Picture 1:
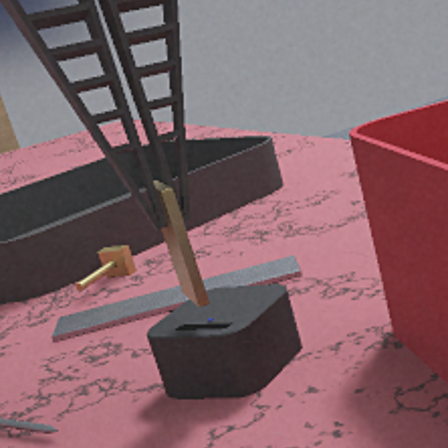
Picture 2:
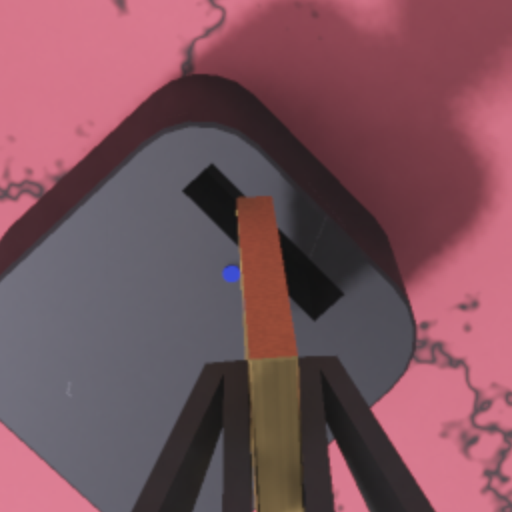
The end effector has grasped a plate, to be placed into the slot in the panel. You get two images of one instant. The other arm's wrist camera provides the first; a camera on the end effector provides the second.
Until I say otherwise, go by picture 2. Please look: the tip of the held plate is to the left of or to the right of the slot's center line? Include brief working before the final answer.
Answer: Leading end at [258, 289], slot at [264, 243]
Gap along the axis ≈ 10.1 mm
Pushed straight in, it lands at [256, 257]
Its miss has a component of 8.2 px to the left
Scale that way ≈ 8.61 px/mm
Offset = 8.2 / 8.61 = 1.0 mm
So: Left

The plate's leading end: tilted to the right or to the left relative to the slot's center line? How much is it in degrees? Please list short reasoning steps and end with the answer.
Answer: Leading end at [258, 289]
30 mm back along its center line: [272, 416]
If it were straight, that would be at [267, 417]
The difference has a component of 5.6 px to the right
At about 11.38 px/mm, that's 5.6 / 11.38 = 0.5 mm
Its back end leans asin(0.5 / 30) = 1° that way, so its leading end points to the left
So: Left, 1°

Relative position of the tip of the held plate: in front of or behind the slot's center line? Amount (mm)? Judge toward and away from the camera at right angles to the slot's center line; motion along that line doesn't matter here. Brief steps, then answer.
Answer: Picture 2: leading end at [258, 289], slot at [264, 243]
Picture 1: leading end at [196, 298], slot at [203, 326]
Let g be the gap along the axis, d the offset away from picture 2's camera, and s the offset to the right in picture 2
s ≈ -1.0 mm
In picture 2 it looks 5.0 mm out along the axis: 0.34 g + 0.94 d + 0.01 s = 5.0
In picture 1 it looks 10.1 mm out along the axis: 0.94 g + 0.32 d - 0.07 s = 10.1
Solving: g = 10.1 mm, d = 1.7 mm
So: Behind, 1.7 mm

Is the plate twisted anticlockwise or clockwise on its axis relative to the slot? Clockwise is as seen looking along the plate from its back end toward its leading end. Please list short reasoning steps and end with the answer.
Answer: Across its leading end, its midline runs from [241, 290] to [276, 288]
Matched to the slot, that would run from [246, 301] to [271, 278]
So it's rolled about 41° clockwise
So: Clockwise
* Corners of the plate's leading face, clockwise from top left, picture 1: [182, 293], [192, 290], [210, 304], [199, 307]
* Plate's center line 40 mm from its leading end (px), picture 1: [160, 190]
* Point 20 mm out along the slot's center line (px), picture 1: [186, 274]
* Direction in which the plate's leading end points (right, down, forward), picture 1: [0.21, 0.90, 0.38]
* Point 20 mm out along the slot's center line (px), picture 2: [269, 310]
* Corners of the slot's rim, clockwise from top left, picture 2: [181, 190], [212, 162], [344, 294], [314, 321]
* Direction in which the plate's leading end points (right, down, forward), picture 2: [-0.07, -0.21, 0.97]
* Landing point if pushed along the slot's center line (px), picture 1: [204, 324]
